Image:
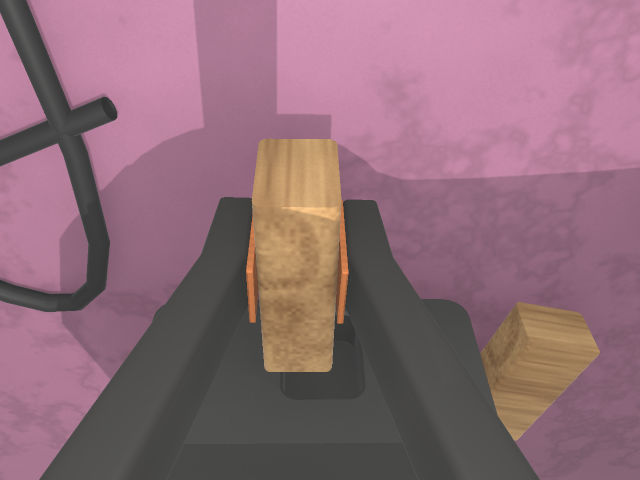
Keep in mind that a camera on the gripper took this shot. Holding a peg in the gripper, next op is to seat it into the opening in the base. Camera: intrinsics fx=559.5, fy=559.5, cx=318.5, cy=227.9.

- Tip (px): [298, 333]
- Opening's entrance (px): [321, 352]
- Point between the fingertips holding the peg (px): [298, 224]
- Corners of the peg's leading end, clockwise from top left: [268, 299], [329, 299], [332, 372], [263, 372]
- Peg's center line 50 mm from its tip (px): [297, 205]
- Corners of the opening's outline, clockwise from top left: [285, 313], [356, 313], [363, 396], [282, 396]
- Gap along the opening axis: 7 mm
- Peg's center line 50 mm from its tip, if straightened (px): [297, 205]
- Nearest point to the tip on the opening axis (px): [322, 337]
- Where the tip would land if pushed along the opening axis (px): [298, 348]
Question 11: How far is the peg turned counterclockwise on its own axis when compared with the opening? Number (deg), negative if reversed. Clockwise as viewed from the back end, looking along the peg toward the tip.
0.0
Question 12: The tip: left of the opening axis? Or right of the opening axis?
Left
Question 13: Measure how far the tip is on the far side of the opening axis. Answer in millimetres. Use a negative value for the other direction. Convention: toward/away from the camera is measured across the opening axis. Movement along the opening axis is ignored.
1
